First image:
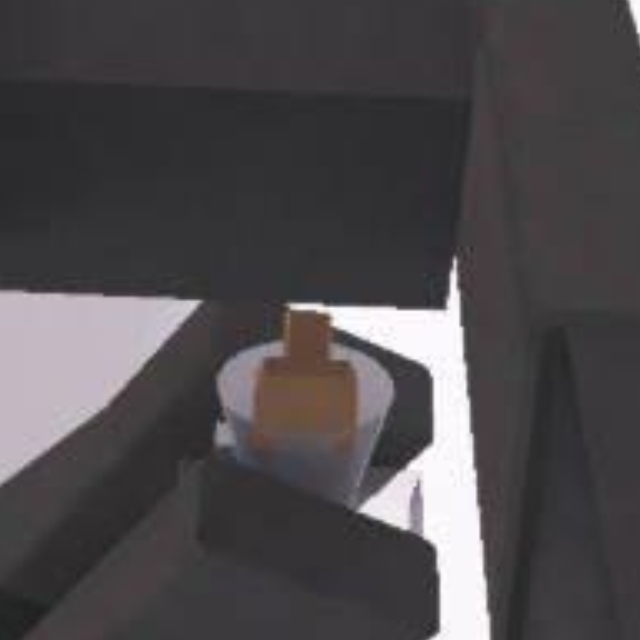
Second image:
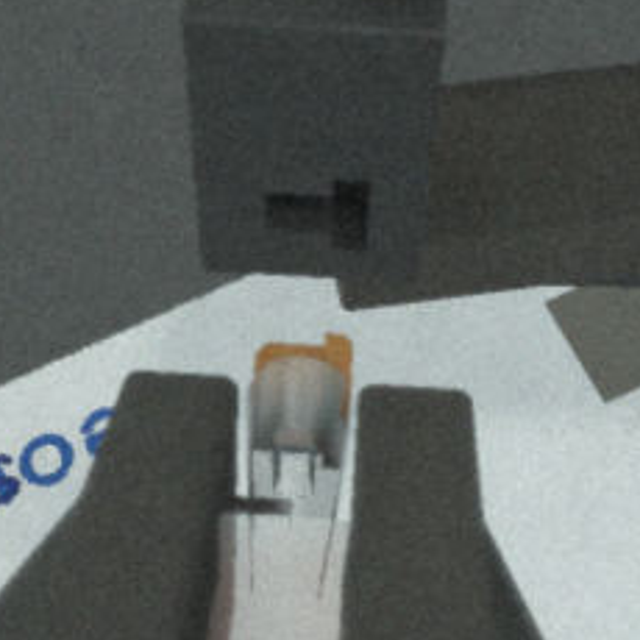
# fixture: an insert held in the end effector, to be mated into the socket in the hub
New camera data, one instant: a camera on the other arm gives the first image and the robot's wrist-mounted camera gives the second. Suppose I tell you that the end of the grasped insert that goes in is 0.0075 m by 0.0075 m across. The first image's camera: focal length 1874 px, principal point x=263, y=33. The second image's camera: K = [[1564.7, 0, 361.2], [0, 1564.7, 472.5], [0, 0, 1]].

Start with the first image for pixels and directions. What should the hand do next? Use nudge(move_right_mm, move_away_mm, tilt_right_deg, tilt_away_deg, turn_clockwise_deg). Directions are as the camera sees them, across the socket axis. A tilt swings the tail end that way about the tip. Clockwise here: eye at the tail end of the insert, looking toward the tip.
nudge(0.0, 0.0, 0, 0, 0)
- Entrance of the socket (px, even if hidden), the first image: x=315, y=203
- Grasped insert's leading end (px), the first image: x=308, y=342
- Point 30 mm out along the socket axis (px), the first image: x=301, y=470
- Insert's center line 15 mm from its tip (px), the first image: x=301, y=466
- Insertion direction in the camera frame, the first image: [0.02, -0.75, -0.66]
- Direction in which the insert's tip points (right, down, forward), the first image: [0.02, -0.75, -0.66]
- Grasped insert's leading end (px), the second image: x=305, y=355
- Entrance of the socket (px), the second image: x=316, y=214
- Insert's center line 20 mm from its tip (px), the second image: x=286, y=581
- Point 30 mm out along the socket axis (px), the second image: x=291, y=525
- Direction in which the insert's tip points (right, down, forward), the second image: [0.05, -0.84, 0.54]
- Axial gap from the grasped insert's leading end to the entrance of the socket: 15 mm
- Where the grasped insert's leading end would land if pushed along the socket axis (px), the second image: x=316, y=214
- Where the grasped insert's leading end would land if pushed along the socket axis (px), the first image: x=315, y=203
